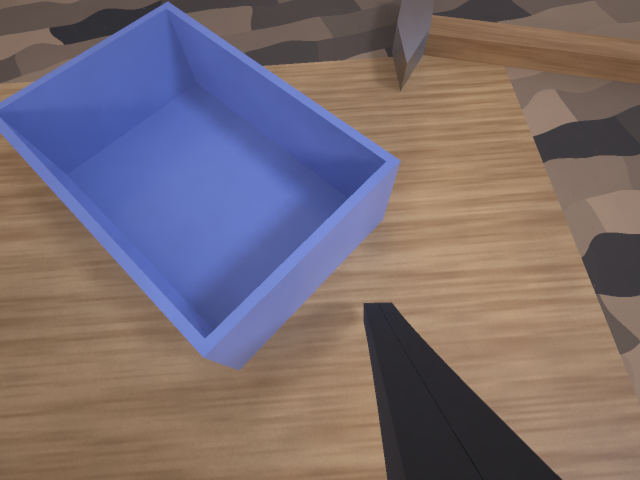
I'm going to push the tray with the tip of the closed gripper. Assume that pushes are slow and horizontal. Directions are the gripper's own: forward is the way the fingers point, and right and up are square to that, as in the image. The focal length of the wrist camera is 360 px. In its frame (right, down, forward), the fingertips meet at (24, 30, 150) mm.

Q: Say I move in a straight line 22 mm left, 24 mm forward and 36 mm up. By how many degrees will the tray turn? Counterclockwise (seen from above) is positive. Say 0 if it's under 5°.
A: 8

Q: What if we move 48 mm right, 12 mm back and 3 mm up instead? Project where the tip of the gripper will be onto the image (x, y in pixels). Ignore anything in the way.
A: (508, 311)
